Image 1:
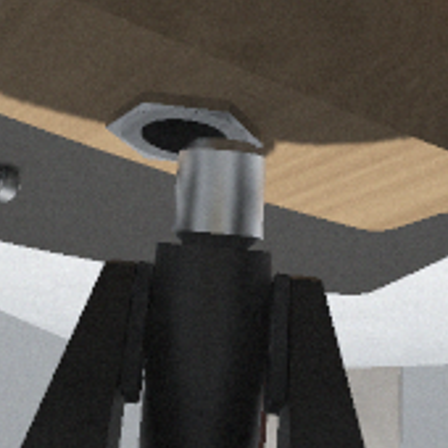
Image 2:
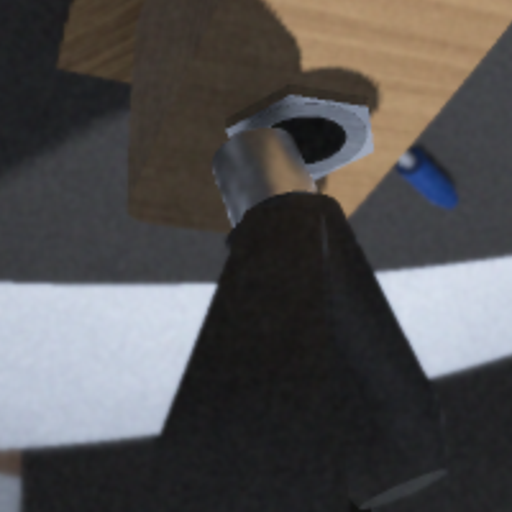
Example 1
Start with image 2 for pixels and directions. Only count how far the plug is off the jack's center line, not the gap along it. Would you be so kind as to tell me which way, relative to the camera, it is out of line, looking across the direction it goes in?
Toward the camera
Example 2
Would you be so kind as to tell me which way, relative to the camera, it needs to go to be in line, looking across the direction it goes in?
Away from the camera
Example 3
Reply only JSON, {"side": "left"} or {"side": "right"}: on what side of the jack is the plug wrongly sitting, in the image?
{"side": "left"}
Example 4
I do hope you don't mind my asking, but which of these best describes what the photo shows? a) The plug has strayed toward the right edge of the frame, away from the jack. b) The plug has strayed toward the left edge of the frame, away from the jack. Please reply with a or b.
b
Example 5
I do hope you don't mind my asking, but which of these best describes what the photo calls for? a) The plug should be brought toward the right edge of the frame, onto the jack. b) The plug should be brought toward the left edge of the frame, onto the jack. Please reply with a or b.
a
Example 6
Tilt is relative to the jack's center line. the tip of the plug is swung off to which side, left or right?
left
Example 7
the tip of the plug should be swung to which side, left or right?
right
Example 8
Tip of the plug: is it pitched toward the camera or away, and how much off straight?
Away, 2°
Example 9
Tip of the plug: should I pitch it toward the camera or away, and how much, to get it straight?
Toward, 2°
